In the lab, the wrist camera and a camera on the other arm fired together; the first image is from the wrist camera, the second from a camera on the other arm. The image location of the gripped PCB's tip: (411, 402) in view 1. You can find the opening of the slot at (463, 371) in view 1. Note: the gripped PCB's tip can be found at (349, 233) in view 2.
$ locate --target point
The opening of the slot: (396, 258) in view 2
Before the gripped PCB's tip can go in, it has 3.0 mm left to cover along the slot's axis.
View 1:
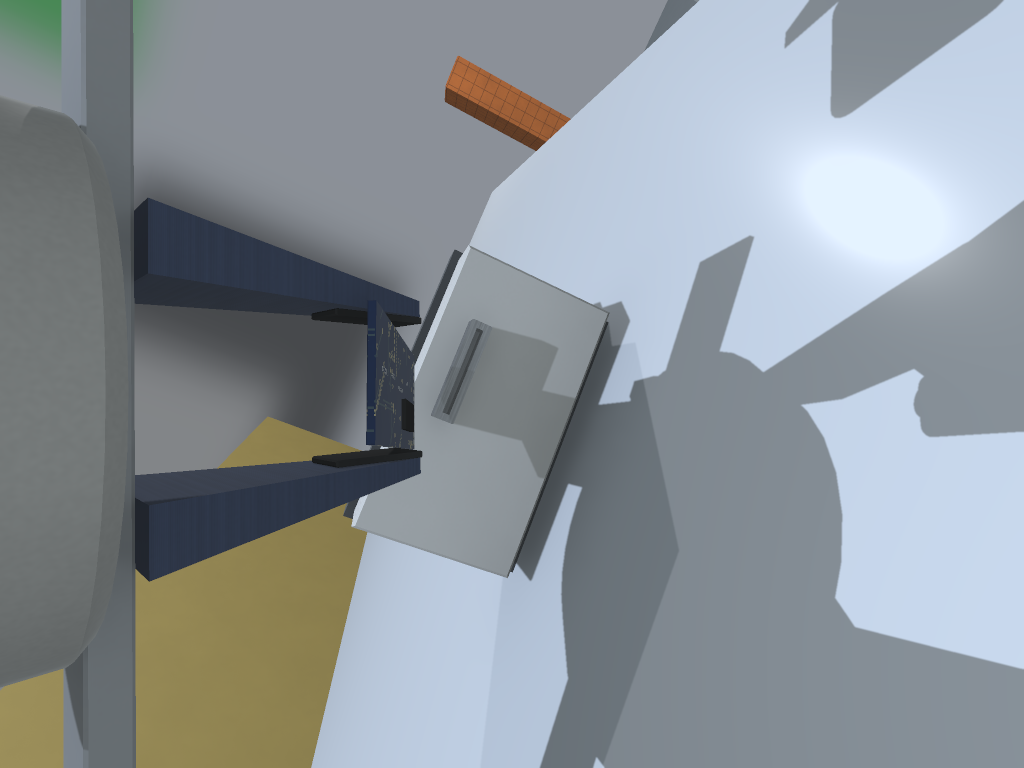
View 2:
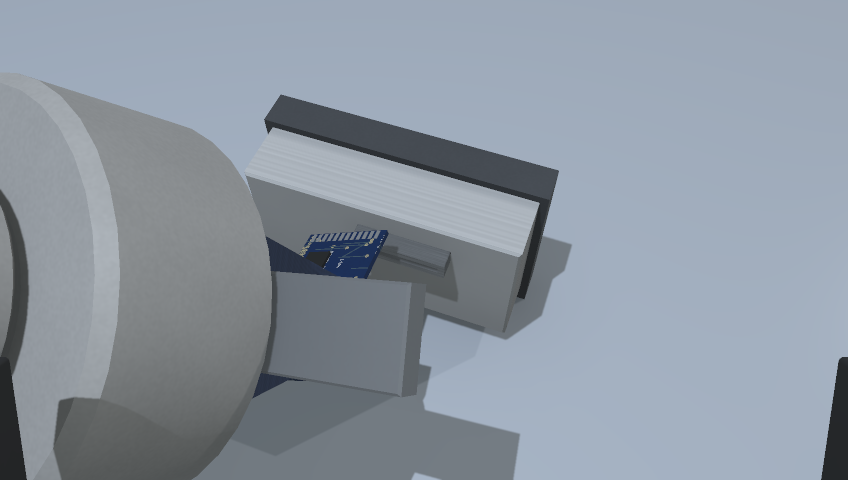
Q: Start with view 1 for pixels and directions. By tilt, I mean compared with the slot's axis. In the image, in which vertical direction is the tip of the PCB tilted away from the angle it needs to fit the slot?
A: Down

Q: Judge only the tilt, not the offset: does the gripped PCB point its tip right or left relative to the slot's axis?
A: right

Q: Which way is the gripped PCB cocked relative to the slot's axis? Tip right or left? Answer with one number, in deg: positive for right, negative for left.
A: 10.9

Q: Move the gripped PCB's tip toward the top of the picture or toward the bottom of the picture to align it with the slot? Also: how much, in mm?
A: 9.1 mm up

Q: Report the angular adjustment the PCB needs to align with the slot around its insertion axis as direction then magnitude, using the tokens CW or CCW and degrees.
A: CW 22.6

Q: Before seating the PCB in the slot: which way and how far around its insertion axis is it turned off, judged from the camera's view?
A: counterclockwise 22.6°

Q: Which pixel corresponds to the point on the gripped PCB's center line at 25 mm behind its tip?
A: (398, 391)

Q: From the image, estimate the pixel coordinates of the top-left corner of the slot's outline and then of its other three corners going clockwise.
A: (476, 327), (483, 330), (449, 415), (442, 412)

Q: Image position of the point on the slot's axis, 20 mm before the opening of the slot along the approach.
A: (475, 369)

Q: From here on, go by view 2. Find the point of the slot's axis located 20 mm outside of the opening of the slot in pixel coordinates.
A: (373, 310)

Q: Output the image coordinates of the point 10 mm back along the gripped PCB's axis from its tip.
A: (337, 255)

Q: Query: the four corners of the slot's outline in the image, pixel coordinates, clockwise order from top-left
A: (357, 244), (437, 269), (437, 272), (357, 247)

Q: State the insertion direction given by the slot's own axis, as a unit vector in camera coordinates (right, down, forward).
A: [0.34, -0.78, 0.53]

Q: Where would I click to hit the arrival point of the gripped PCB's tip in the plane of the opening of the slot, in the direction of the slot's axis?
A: (353, 226)

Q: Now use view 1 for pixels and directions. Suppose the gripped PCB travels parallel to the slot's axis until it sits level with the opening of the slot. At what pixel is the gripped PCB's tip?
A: (411, 402)

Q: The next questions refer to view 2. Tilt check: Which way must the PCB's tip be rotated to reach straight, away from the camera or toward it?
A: The tip must be rotated 13.5° toward the camera.

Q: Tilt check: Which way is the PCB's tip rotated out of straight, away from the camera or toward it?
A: The tip is rotated 13.5° away from the camera.
